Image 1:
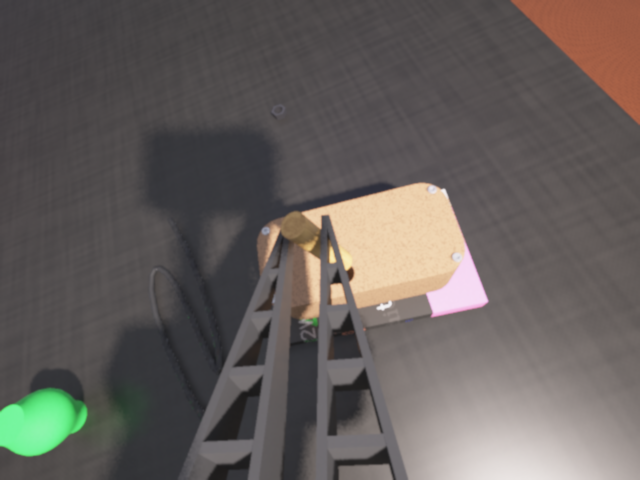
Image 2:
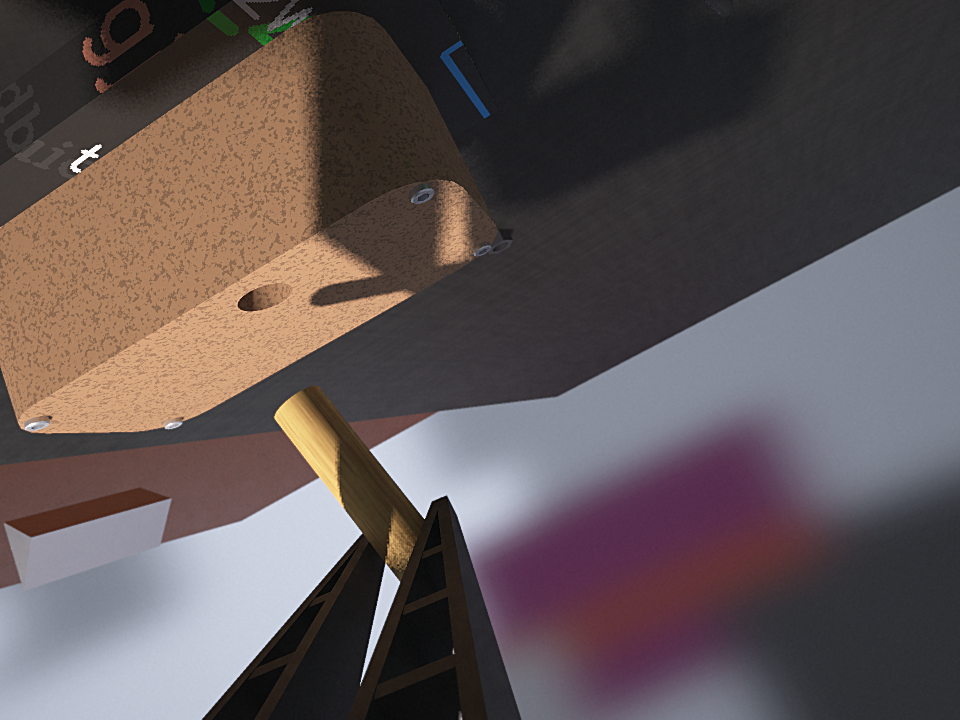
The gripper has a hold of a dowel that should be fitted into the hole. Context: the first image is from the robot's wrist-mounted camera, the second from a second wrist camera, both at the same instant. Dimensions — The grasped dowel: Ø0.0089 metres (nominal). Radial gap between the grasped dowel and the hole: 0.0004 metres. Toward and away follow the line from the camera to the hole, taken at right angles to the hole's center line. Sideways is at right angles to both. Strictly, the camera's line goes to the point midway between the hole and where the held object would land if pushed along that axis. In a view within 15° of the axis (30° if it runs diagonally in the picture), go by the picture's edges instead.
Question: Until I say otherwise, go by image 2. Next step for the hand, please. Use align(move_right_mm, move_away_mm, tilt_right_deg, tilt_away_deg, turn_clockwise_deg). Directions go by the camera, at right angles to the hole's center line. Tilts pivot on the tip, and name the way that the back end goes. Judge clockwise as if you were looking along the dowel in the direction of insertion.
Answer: align(1.7, 0.2, -15, 5, 0)
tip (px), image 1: (341, 260)
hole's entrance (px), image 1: (344, 273)
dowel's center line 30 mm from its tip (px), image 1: (305, 234)
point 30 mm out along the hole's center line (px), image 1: (334, 250)
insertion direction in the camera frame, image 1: [0.19, 0.37, 0.91]
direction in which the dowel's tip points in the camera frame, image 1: [0.44, 0.34, 0.83]
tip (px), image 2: (297, 403)
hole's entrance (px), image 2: (265, 297)
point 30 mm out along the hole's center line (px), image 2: (330, 455)
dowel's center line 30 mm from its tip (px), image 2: (408, 545)
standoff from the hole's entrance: 19.8 mm
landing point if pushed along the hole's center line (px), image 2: (255, 300)
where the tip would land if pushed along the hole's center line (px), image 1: (347, 274)
